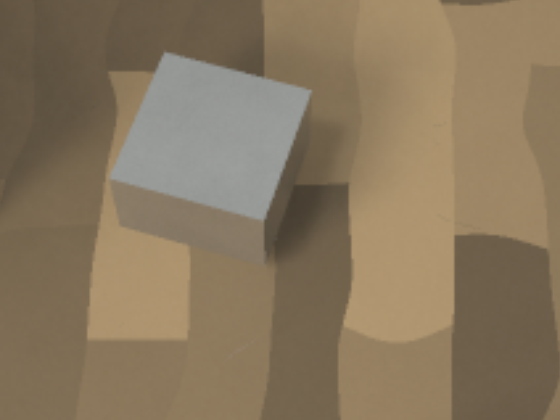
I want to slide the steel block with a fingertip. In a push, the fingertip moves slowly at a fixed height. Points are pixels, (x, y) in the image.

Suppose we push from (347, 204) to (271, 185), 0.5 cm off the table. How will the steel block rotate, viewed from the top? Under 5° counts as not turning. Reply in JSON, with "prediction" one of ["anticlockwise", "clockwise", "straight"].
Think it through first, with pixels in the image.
In the image, it goes mostly left.
The center of mass is at (214, 159). Projected to the push's height, it's at (215, 174).
The push's line passes through the center of mass.
Pushing left, through the center of mass, slides it with almost no turn.
Answer: {"prediction": "straight"}
